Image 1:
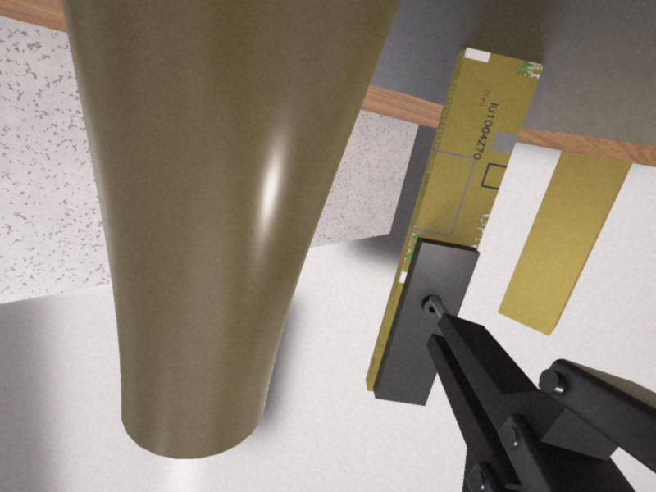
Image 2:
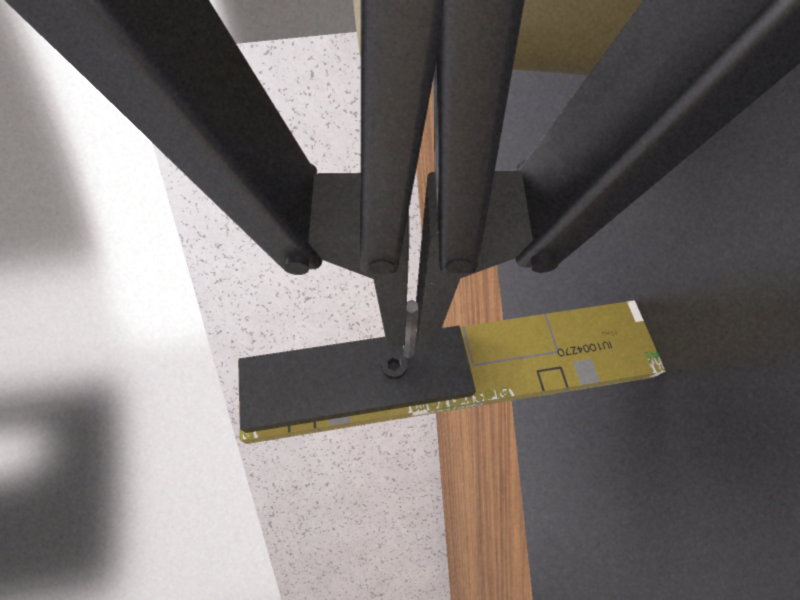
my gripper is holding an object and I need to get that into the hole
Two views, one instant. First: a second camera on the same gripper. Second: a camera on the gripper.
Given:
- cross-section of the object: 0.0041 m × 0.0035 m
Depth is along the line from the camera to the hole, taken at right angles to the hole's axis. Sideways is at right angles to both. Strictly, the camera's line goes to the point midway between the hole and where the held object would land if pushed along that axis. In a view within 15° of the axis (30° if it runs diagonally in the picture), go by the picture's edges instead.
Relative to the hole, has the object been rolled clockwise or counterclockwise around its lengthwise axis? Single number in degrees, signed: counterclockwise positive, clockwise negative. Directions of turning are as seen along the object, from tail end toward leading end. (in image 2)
-9
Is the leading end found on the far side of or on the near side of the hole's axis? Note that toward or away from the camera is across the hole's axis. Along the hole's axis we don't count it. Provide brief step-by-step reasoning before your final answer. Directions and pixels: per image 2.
Image 2: leading end at (408, 353), hole at (394, 363)
Image 1: leading end at (433, 298), hole at (434, 308)
Let g be the gap along the axis, d the offset away from image 2's camera, and s the offset to the right in image 2
s ≈ 4.5 mm
In image 2 it looks 3.8 mm out along the axis: 0.3 g + 0.95 d - 0.05 s = 3.8
In image 1 it looks -3.7 mm out along the axis: 0.55 g - 0.72 d - 0.42 s = -3.7
Solving: g = 1.6 mm, d = 3.7 mm
Answer: far side
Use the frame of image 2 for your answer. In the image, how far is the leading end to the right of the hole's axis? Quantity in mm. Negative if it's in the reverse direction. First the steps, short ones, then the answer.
Leading end at (408, 353), hole at (394, 363)
Gap along the axis ≈ 1.6 mm
Pushed straight in, it lands at (408, 354)
Its miss has a component of 13.0 px right
Scale that way ≈ 2.93 px/mm
Offset = 13.0 / 2.93 = 4.4 mm
Answer: 4.4
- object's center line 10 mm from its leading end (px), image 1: (441, 310)
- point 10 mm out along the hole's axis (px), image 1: (442, 320)
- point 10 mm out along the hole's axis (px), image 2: (394, 354)
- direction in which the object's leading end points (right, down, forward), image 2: [0.02, 0.42, 0.91]
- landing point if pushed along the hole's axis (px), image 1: (432, 296)
